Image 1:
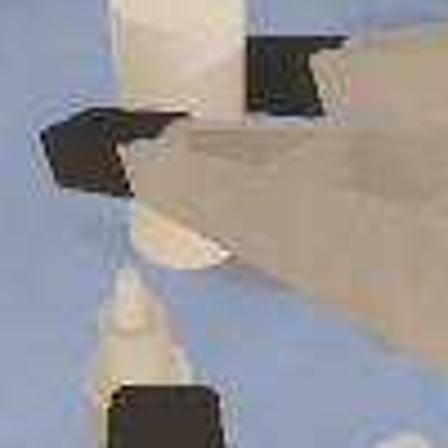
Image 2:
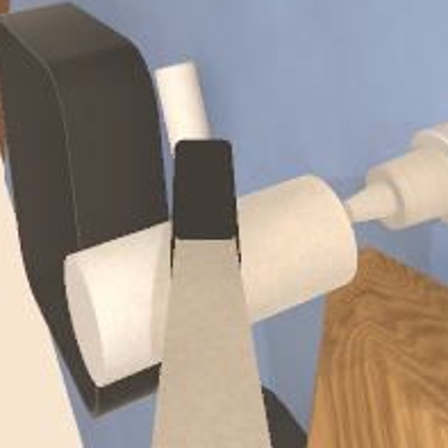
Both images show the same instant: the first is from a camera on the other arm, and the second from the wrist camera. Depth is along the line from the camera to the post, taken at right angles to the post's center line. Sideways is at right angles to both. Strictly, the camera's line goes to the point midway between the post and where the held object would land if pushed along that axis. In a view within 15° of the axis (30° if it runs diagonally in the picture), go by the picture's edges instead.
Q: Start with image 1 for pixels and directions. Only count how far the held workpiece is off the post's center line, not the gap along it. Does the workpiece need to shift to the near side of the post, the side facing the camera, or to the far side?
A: far
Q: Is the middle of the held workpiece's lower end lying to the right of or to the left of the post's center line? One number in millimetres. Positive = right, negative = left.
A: +9.5
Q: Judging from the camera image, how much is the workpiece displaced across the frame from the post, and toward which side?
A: 9.5 mm toward the right
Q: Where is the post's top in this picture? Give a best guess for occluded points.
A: [128, 275]
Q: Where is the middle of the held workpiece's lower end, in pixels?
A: [187, 231]
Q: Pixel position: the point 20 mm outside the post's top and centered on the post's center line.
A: [120, 176]
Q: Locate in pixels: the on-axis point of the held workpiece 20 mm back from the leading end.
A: [183, 125]
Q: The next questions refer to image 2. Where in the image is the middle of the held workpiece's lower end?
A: [325, 227]
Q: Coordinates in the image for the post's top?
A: [347, 212]
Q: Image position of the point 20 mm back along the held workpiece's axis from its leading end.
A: [218, 268]
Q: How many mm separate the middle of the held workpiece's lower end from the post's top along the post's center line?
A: 10.6 mm
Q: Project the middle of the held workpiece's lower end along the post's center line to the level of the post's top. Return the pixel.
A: [376, 208]
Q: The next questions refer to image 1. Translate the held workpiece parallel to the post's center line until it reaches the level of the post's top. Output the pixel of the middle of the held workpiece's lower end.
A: [189, 282]
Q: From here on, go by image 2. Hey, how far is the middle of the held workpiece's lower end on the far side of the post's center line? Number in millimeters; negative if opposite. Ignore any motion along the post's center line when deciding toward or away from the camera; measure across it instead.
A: -9.8
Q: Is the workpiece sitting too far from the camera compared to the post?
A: No
